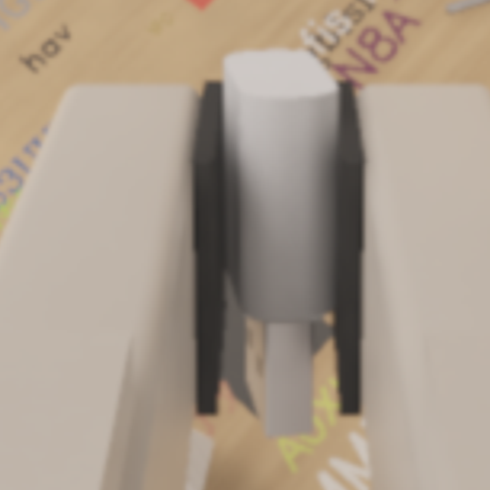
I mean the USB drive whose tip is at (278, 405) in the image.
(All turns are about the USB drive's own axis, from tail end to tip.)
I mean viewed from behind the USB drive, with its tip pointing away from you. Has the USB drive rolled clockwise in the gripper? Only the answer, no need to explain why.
No
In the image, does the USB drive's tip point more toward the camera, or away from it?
Away
